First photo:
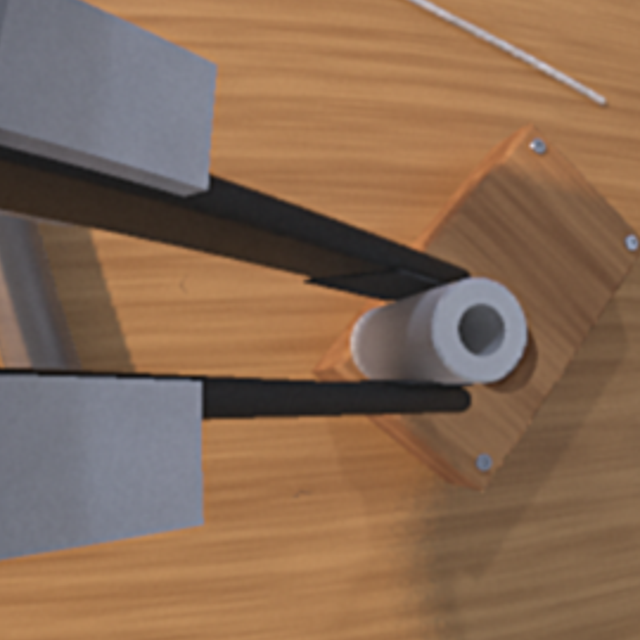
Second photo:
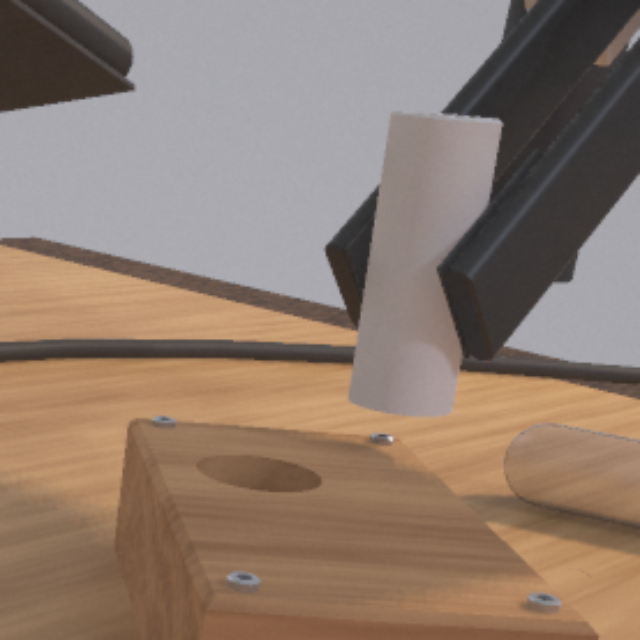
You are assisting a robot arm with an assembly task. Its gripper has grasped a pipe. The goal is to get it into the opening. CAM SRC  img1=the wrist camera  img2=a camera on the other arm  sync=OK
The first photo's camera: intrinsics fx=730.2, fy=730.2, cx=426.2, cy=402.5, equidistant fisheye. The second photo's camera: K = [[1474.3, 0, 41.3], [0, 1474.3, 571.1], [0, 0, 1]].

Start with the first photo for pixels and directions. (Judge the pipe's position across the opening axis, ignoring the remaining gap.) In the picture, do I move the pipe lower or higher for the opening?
Move it lower in the picture.
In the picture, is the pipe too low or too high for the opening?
It's too high in the picture.
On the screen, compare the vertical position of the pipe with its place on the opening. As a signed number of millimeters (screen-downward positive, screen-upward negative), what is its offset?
-6.8 mm
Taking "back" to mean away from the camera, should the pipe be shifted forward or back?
back
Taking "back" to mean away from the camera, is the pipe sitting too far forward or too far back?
too far forward
